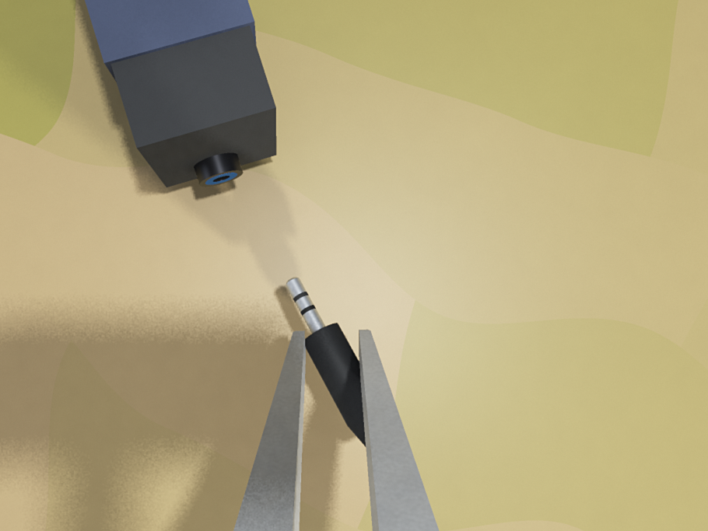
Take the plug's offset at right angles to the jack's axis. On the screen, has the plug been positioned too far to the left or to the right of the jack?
It has been positioned too far to the right.
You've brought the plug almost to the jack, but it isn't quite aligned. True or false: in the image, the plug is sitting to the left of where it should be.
False
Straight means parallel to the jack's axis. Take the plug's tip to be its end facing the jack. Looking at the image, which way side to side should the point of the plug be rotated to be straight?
Right
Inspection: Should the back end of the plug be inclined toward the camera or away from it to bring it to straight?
The back end should be inclined 12° away from the camera.
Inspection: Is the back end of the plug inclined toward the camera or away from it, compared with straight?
The back end is inclined 12° toward the camera.
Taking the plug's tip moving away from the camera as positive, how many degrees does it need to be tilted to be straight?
-12°
